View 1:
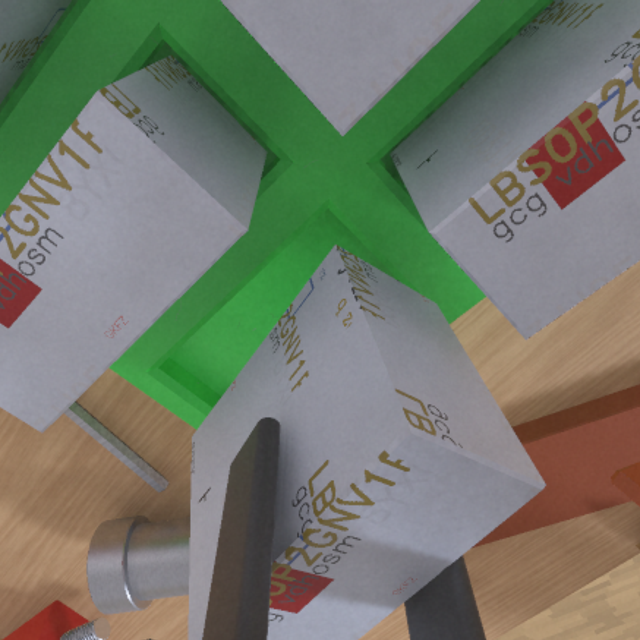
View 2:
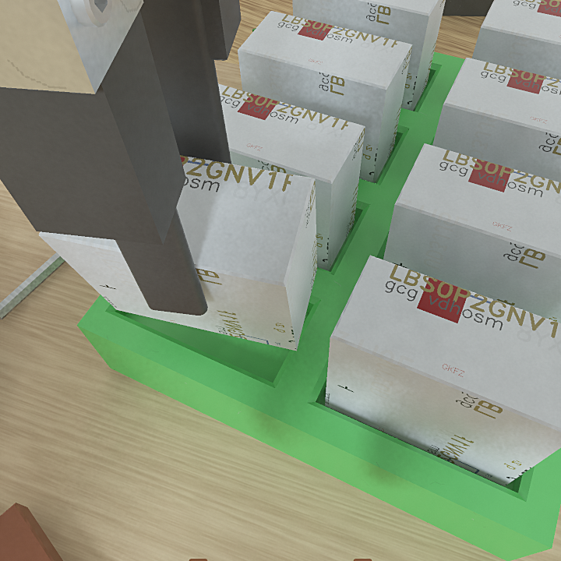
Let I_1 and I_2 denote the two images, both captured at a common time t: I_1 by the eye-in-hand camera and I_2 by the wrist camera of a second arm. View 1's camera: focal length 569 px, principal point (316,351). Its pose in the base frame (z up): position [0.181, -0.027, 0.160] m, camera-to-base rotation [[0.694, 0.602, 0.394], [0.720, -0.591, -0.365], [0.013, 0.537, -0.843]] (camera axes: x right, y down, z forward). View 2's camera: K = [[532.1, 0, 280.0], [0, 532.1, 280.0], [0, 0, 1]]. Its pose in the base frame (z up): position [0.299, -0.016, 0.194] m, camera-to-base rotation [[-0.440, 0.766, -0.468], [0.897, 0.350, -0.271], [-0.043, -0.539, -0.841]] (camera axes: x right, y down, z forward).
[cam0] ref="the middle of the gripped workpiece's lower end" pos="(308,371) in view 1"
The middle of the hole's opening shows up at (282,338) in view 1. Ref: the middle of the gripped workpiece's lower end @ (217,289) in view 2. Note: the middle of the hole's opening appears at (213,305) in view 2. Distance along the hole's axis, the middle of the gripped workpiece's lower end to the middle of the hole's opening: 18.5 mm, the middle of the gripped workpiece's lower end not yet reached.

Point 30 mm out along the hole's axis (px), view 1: (277,412)
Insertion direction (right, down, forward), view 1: [-0.01, -0.54, 0.84]
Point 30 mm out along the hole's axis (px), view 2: (197,254)
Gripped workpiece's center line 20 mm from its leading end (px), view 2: (204,262)
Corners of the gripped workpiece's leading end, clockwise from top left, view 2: (147,236), (314,270), (295,349), (119,309)
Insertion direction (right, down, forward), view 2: [0.04, 0.54, 0.84]
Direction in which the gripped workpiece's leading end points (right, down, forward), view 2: [0.07, 0.39, 0.92]
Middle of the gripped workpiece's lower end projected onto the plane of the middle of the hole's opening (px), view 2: (225,318)
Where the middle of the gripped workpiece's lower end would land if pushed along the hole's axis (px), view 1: (307,329)
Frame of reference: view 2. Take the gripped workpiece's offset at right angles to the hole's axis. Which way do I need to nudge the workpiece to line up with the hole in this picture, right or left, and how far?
Left, 3 mm
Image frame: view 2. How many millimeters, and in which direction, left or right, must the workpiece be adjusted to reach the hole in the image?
3 mm, left
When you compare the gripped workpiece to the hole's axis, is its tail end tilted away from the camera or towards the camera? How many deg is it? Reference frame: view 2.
9 degrees towards
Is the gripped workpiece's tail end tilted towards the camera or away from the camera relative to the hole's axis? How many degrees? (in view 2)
9 degrees towards
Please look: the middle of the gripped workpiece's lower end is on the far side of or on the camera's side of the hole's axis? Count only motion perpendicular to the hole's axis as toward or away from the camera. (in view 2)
Camera's side
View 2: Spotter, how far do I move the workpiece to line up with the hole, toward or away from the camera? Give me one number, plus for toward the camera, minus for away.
-6 mm
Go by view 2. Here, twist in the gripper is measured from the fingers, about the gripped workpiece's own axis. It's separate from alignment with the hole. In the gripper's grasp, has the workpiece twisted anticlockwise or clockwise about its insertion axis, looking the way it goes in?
Clockwise
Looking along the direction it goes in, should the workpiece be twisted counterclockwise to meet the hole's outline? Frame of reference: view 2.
No.
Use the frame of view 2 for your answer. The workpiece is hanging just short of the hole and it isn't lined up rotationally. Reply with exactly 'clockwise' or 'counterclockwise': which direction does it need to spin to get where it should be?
clockwise
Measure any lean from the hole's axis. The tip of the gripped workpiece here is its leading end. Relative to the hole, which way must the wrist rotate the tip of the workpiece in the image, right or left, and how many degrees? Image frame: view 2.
Left, 5 degrees
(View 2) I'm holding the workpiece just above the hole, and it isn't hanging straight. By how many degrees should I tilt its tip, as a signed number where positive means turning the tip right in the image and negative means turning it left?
-5°
